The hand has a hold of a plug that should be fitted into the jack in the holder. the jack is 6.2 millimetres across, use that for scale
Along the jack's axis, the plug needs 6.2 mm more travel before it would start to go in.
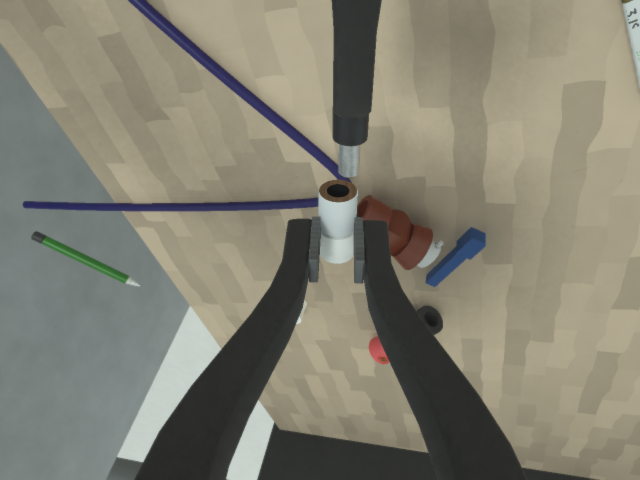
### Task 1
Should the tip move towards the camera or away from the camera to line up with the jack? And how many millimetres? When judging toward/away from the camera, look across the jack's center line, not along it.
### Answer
1 mm away
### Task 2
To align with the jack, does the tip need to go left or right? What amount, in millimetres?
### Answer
3 mm left
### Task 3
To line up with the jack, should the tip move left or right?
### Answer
left
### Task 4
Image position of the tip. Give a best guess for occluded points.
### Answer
(348, 173)
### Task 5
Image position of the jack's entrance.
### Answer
(338, 190)
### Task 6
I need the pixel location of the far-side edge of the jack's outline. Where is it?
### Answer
(338, 184)
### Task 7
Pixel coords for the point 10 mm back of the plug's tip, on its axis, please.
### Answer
(349, 140)
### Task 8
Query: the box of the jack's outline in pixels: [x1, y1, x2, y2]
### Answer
[326, 184, 349, 197]
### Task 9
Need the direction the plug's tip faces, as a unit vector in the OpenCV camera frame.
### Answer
[0.01, 0.74, 0.67]
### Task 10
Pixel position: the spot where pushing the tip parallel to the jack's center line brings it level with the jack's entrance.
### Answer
(347, 193)
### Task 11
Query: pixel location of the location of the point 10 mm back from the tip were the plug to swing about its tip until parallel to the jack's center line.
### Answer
(349, 140)
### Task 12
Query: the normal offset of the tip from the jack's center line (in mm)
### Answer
3
